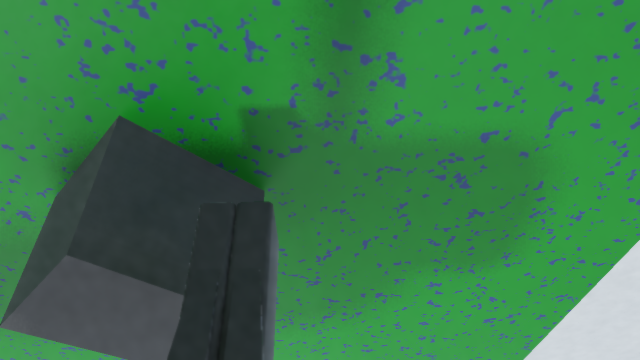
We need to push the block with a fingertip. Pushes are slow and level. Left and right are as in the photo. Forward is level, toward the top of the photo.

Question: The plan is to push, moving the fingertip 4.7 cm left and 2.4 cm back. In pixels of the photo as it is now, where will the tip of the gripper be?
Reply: [77, 279]

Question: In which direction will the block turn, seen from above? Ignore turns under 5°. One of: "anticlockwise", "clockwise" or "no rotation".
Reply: anticlockwise

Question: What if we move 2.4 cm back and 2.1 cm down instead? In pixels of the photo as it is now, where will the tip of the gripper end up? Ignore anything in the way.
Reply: [257, 212]

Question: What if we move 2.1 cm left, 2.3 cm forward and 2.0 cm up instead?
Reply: [89, 245]
